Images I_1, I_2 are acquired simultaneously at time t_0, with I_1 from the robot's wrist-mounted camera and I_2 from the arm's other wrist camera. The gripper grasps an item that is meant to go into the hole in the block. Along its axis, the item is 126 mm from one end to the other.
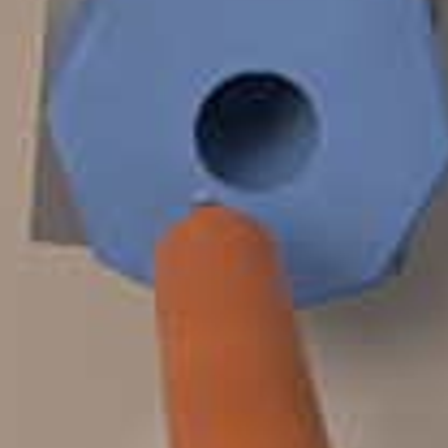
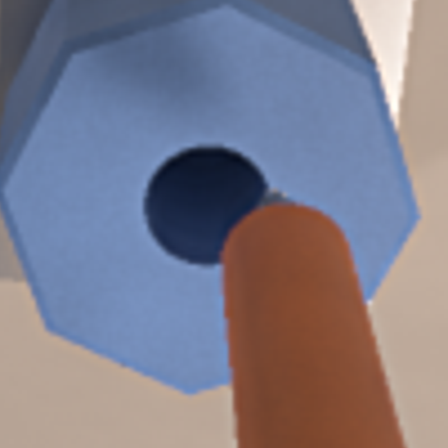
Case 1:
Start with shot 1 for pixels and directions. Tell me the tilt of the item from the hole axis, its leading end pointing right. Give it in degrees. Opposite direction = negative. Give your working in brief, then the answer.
Leading end at (202, 197)
50 mm back along its center line: (229, 343)
If it were straight, that would be at (224, 322)
The difference has a component of 5.7 px right
At about 9.59 px/mm, that's 5.7 / 9.59 = 0.6 mm
Its tail end leans asin(0.6 / 50) = 1° that way, so its leading end points left
=> -1
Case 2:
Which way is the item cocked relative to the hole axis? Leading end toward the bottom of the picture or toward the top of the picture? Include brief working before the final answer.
Leading end at (202, 197)
50 mm back along its center line: (229, 343)
If it were straight, that would be at (224, 322)
The difference has a component of 21.1 px toward the bottom of the picture
At about 9.08 px/mm, that's 21.1 / 9.08 = 2.3 mm
Its tail end leans asin(2.3 / 50) = 3° that way, so its leading end points toward the top of the picture
=> up
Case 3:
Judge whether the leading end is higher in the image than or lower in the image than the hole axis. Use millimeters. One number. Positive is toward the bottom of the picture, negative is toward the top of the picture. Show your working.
Leading end at (202, 197), hole at (256, 132)
Gap along the axis ≈ 11.4 mm
Pushed straight in, it lands at (198, 175)
Its miss has a component of 43.0 px toward the bottom of the picture
Scale that way ≈ 7.33 px/mm
Offset = 43.0 / 7.33 = 5.9 mm
=> 5.9
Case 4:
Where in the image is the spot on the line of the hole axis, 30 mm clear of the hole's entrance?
(274, 190)
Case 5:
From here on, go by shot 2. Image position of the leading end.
(273, 193)
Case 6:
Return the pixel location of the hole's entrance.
(207, 206)
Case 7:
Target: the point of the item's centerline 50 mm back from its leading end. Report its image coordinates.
(301, 344)
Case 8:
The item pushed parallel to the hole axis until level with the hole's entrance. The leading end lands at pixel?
(267, 162)
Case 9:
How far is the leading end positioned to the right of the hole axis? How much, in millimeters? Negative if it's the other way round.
8.4
